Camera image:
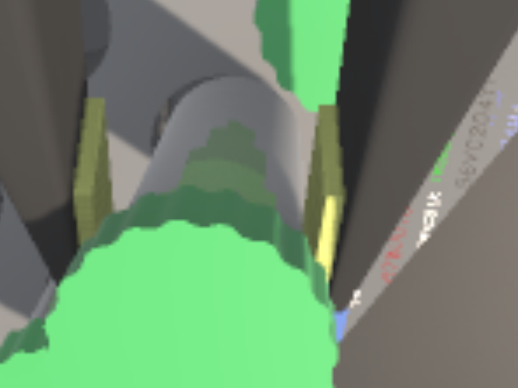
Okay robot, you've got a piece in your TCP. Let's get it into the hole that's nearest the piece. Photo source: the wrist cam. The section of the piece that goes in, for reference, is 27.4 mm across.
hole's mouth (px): (221, 145)
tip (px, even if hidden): (233, 142)
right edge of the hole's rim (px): (291, 158)
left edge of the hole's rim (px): (151, 132)
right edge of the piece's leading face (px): (293, 153)
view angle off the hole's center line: 17°
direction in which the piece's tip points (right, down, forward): [0.07, -0.35, 0.93]
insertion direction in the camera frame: [0.06, -0.37, 0.93]
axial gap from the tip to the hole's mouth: 2.4 mm
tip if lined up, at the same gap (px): (220, 148)
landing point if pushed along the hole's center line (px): (234, 138)
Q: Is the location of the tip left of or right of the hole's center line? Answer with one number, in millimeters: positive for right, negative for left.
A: 2.3
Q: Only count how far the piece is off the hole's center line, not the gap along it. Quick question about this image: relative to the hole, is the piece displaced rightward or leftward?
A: It's displaced rightward.
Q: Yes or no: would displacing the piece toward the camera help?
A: No
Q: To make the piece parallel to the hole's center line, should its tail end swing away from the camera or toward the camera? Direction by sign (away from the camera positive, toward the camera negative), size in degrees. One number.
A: 1
